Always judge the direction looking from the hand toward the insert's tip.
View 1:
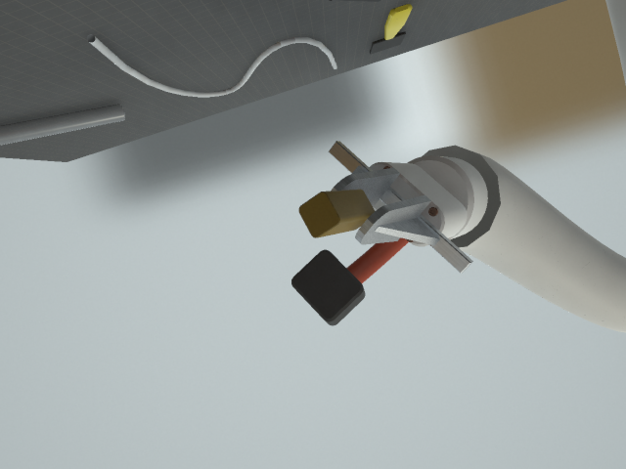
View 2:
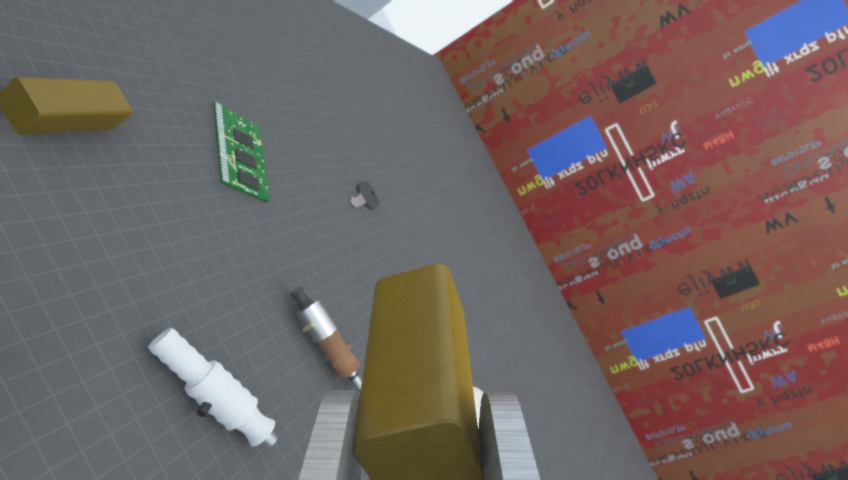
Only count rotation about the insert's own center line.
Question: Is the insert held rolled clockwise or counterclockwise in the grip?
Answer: Counterclockwise
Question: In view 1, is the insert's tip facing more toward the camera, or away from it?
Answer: Toward
